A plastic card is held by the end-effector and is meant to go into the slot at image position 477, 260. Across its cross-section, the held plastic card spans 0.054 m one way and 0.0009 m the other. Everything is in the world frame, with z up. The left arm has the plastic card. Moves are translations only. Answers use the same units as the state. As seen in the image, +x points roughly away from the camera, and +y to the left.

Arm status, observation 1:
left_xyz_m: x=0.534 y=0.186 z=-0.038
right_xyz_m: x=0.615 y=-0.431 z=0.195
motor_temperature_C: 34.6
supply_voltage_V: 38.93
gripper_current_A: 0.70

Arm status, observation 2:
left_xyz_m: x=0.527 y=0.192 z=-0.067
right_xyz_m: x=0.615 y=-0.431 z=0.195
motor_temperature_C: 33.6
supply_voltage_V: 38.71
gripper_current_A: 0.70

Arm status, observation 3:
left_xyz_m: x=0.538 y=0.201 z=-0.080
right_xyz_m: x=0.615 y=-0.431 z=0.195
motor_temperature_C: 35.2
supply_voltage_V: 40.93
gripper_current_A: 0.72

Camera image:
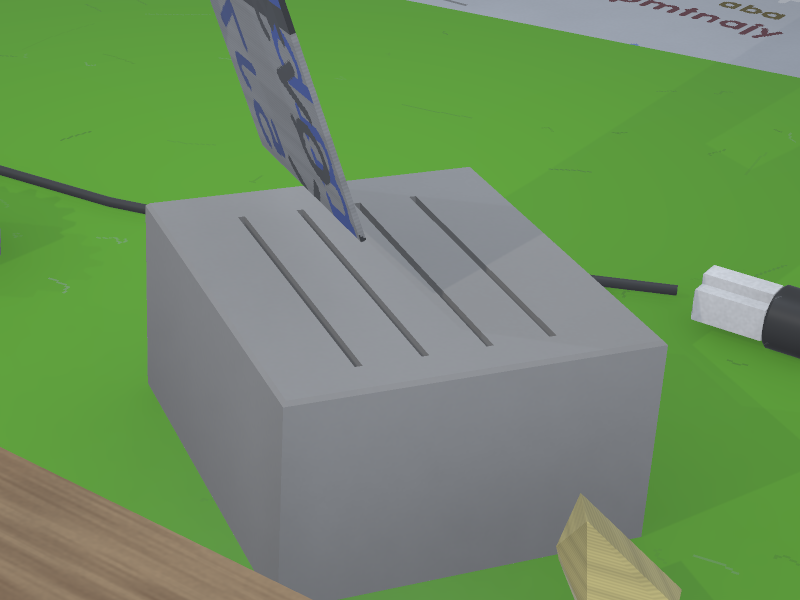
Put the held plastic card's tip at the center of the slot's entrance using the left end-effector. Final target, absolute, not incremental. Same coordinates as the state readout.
x=0.537 y=0.173 z=-0.090
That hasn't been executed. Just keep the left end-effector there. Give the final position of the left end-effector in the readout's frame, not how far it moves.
x=0.538 y=0.201 z=-0.080
